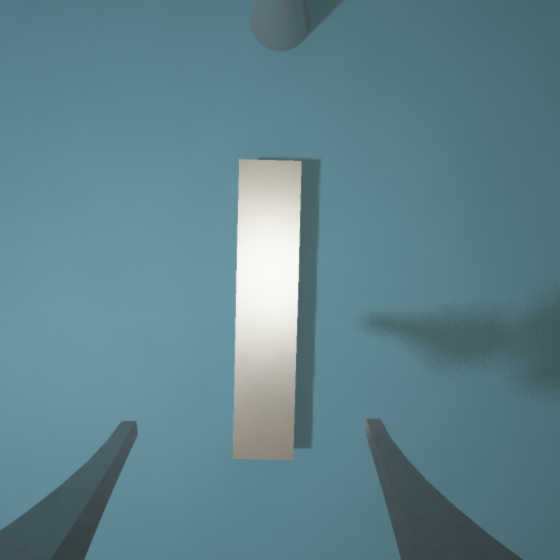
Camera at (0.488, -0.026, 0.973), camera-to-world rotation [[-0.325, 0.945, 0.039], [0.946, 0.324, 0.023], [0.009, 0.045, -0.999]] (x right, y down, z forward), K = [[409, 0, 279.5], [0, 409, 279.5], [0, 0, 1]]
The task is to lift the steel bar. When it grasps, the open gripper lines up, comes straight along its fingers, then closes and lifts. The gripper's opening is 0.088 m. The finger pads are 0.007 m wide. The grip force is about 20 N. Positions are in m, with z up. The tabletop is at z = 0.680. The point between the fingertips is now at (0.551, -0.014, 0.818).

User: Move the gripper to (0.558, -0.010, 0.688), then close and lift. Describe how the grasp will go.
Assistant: It swings in the fingers, since they grip too far from its center of mass.
